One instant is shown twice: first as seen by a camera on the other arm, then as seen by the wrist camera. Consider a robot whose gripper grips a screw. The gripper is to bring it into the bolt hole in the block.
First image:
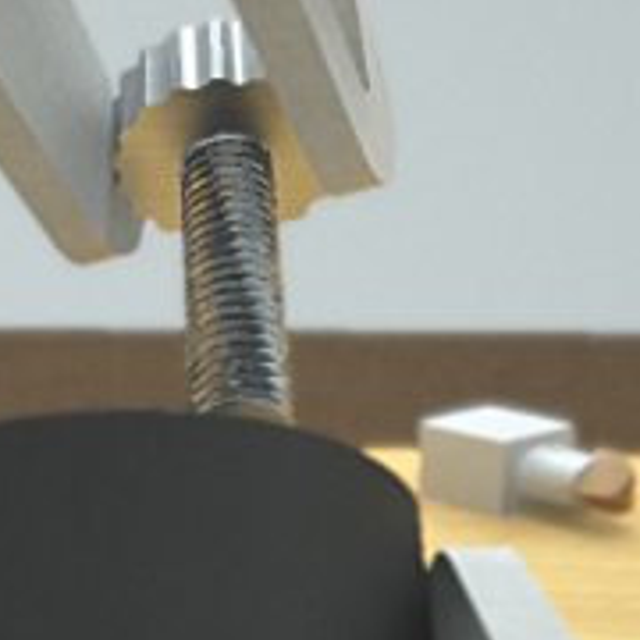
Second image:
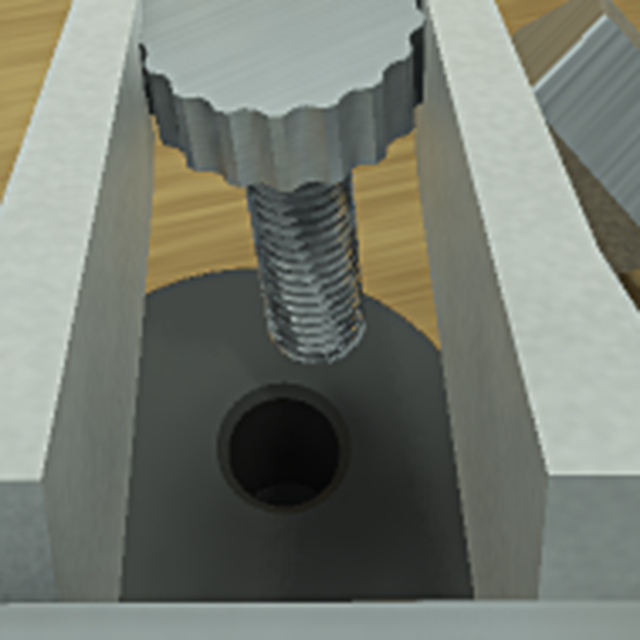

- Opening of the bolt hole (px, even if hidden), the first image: (176, 543)
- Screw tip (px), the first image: (240, 432)
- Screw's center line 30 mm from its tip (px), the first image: (225, 140)
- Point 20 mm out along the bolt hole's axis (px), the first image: (170, 293)
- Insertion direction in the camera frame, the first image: [-0.01, 0.92, -0.39]
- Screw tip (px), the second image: (316, 325)
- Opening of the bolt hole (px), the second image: (283, 446)
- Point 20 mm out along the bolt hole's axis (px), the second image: (277, 330)
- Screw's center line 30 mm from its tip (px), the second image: (283, 55)
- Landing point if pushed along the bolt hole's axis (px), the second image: (317, 382)
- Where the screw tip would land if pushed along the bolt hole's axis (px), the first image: (246, 561)

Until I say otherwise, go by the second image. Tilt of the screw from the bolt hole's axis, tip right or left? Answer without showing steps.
Right

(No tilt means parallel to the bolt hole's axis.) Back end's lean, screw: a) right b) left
b

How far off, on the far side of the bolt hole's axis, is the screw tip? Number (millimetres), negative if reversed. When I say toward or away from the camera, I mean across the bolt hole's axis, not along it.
5.5

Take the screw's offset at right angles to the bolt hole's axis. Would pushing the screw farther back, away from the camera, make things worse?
Yes

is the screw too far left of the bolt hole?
no

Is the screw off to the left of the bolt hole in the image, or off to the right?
It's off to the right.

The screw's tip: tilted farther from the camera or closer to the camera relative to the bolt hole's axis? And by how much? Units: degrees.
Closer, 8°

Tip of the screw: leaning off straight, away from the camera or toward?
Toward
